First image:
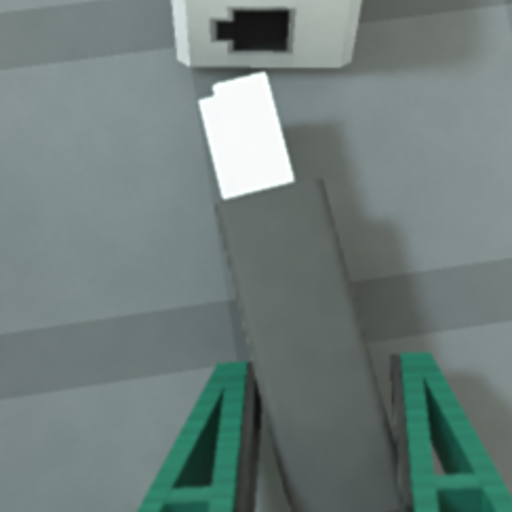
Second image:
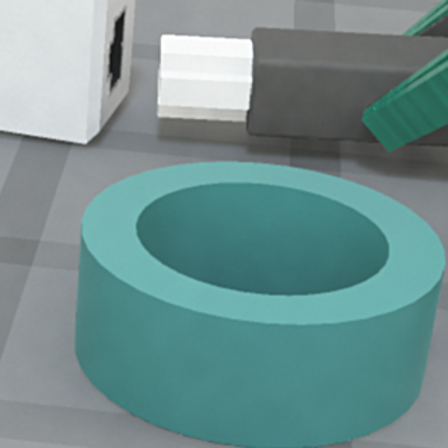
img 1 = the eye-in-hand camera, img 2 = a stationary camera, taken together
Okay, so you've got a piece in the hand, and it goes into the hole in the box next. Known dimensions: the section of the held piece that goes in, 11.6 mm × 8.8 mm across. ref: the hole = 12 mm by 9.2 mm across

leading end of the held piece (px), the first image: (243, 96)
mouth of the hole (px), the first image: (260, 30)
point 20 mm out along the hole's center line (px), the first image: (261, 179)
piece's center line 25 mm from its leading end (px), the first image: (290, 280)
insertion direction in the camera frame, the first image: [-0.02, -0.96, 0.28]
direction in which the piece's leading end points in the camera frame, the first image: [-0.25, -0.93, 0.27]
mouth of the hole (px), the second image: (117, 50)
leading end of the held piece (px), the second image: (159, 76)
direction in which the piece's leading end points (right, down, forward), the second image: [-1.00, -0.06, 0.01]
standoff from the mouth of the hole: 8 mm
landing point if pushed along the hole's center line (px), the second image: (113, 69)
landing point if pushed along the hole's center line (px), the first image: (243, 39)

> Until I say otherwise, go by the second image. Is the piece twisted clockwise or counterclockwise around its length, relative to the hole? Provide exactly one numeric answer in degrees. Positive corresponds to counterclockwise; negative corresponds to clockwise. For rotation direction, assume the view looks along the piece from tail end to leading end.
+6

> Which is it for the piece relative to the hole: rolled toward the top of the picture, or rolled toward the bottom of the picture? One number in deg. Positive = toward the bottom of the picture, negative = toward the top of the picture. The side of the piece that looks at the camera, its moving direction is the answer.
+6

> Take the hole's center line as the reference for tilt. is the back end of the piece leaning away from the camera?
yes

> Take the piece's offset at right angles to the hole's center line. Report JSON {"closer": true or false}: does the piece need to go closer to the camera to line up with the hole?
{"closer": false}

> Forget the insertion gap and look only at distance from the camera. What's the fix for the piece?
Move it away from the camera.

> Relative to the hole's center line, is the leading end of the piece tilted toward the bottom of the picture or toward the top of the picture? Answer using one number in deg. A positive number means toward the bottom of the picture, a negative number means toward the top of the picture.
+5

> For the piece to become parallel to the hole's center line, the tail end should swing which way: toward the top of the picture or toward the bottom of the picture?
down

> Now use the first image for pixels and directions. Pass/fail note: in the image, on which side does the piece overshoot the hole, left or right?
Left

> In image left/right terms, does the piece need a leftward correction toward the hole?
No
